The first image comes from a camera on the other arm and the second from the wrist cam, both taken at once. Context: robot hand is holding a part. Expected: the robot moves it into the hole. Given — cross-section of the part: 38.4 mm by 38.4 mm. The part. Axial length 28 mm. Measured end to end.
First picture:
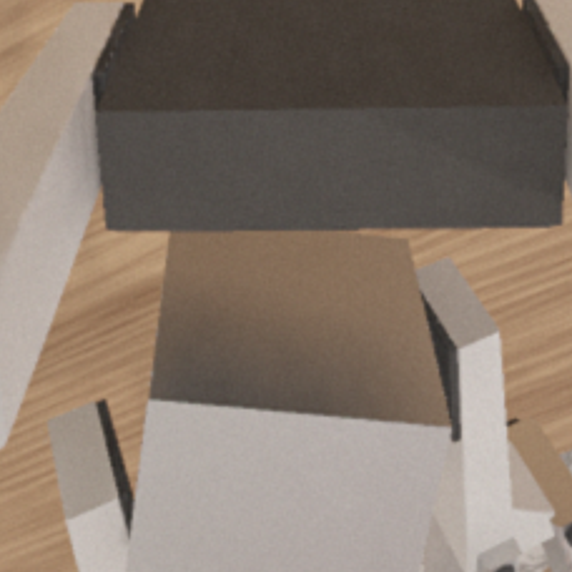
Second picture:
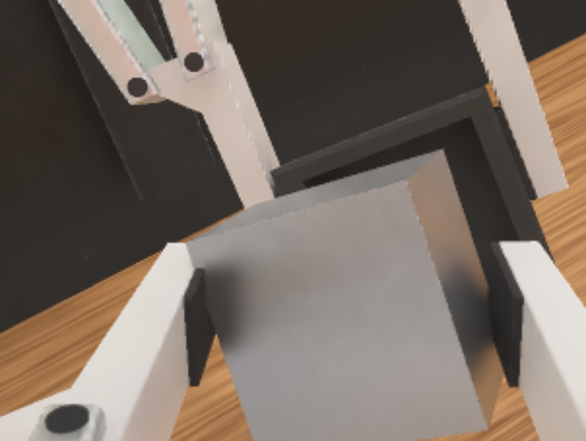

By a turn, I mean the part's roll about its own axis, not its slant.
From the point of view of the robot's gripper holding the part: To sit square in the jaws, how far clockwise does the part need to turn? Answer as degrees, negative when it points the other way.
+19

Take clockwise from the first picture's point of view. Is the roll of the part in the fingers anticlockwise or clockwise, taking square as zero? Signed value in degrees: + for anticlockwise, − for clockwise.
-19
